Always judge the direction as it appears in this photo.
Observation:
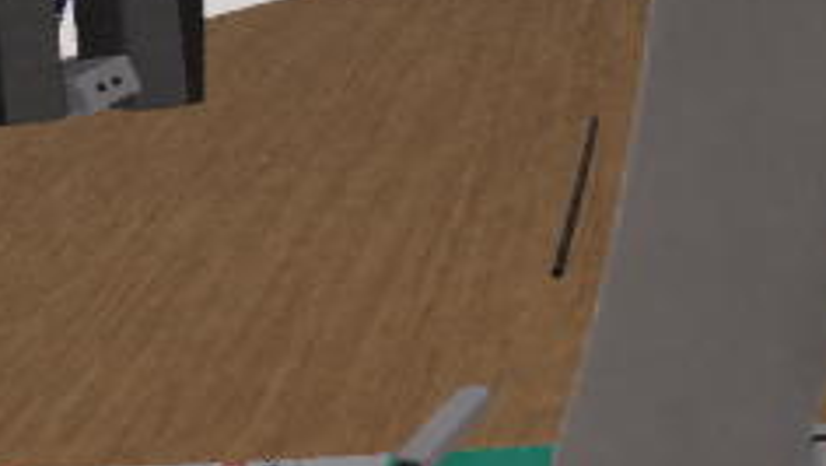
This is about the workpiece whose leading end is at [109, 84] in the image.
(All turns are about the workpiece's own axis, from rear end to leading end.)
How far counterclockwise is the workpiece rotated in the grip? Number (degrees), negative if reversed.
19

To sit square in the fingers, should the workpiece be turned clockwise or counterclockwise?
Clockwise
